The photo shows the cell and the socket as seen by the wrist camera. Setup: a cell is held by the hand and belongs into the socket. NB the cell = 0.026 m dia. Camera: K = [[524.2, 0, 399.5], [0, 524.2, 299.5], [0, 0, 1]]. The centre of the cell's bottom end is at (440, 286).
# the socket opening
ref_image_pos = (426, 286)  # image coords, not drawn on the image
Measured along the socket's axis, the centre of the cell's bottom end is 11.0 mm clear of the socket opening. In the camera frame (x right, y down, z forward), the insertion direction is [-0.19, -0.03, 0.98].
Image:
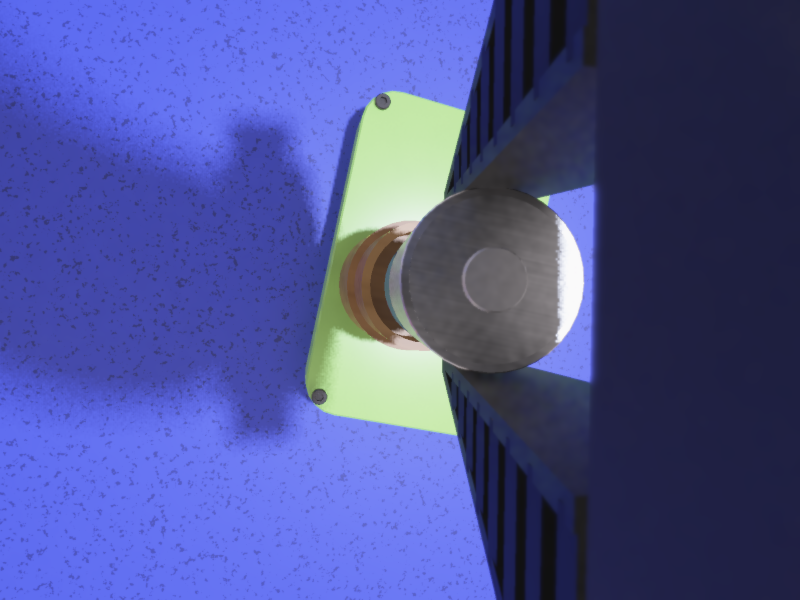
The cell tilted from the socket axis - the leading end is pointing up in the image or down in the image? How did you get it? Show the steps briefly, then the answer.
Leading end at (440, 286)
50 mm back along its center line: (493, 279)
If it were straight, that would be at (536, 290)
The difference has a component of 10.2 px up in the image
At about 7.22 px/mm, that's 10.2 / 7.22 = 1.4 mm
Its back end leans asin(1.4 / 50) = 2° that way, so its leading end points down in the image
Answer: Down
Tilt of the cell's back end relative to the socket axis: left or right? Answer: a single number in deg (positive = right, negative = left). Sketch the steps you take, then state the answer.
Leading end at (440, 286)
50 mm back along its center line: (493, 279)
If it were straight, that would be at (536, 290)
The difference has a component of 41.9 px left
At about 6.77 px/mm, that's 41.9 / 6.77 = 6.2 mm
Its back end leans asin(6.2 / 50) = 7° that way, so its leading end points right
Answer: -7
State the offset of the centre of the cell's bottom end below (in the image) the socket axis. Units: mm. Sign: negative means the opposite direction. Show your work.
Leading end at (440, 286), socket at (426, 286)
Gap along the axis ≈ 11.0 mm
Pushed straight in, it lands at (428, 286)
Its miss has a component of 0.1 px down in the image
Scale that way ≈ 3.95 px/mm
Offset = 0.1 / 3.95 = 0.0 mm
Answer: 0.0
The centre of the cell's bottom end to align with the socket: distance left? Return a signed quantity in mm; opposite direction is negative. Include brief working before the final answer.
Leading end at (440, 286), socket at (426, 286)
Gap along the axis ≈ 11.0 mm
Pushed straight in, it lands at (428, 286)
Its miss has a component of 2.2 px right
Scale that way ≈ 3.83 px/mm
Offset = 2.2 / 3.83 = 0.6 mm
Answer: 0.6
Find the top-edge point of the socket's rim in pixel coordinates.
(426, 229)
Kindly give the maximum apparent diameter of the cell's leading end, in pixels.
111
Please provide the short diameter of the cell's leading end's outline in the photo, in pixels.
110
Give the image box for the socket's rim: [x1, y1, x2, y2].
[370, 229, 479, 342]
